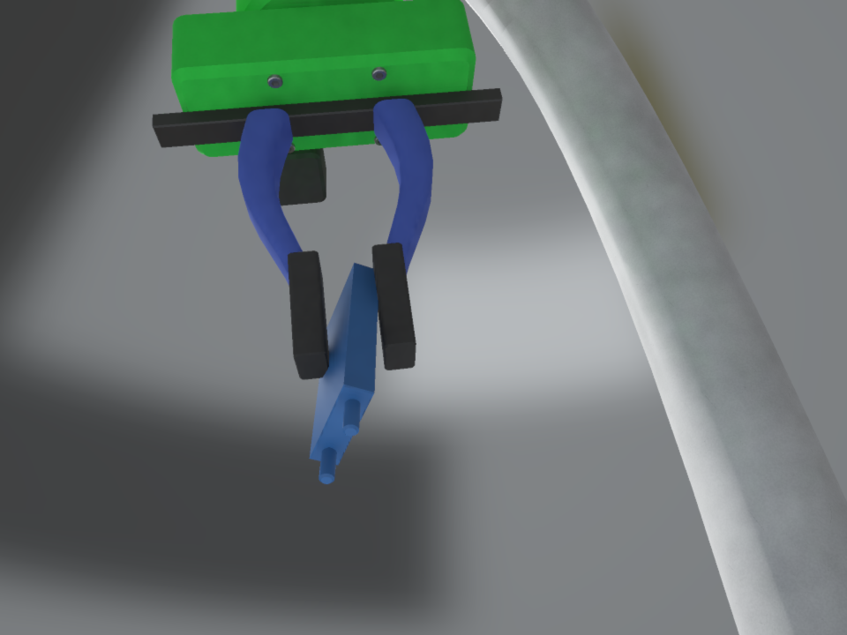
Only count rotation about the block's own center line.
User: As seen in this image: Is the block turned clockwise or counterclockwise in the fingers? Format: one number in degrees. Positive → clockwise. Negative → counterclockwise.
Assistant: +23

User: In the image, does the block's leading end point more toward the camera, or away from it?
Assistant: toward
